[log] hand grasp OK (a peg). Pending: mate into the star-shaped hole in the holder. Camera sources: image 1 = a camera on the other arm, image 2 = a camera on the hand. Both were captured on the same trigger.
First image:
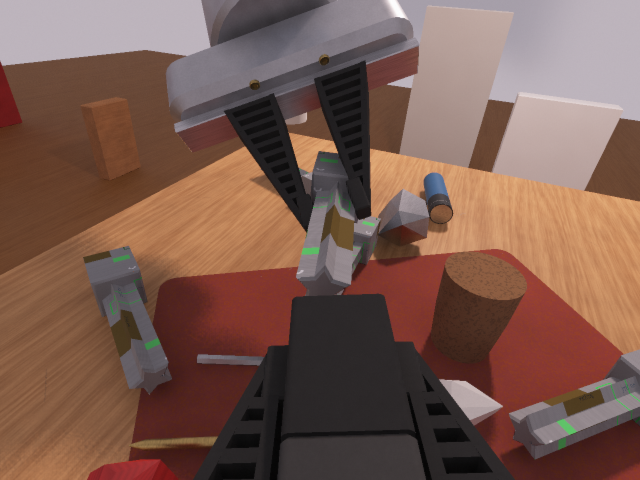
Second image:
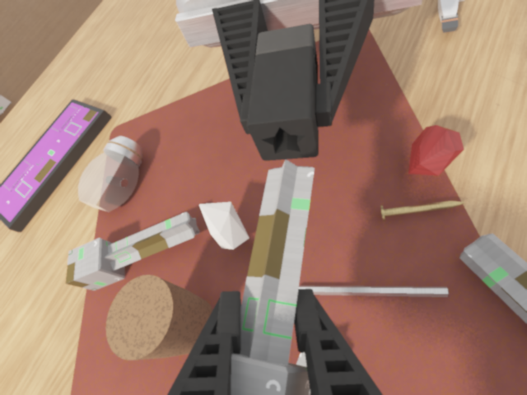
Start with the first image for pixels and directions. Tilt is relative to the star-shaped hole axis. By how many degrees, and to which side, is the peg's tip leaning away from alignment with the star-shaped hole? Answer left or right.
6 degrees, left
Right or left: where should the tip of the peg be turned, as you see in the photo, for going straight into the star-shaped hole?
right
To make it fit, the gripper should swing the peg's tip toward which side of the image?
Right
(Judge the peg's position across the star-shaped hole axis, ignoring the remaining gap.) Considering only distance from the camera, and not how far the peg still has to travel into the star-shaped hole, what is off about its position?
It is too close to the camera
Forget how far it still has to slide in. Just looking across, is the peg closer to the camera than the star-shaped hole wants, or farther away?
closer
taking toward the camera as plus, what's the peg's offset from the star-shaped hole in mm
+1.8 mm
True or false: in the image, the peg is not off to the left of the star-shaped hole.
False
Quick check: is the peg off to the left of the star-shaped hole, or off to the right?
It's off to the left.
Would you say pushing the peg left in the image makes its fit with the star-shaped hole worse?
Yes
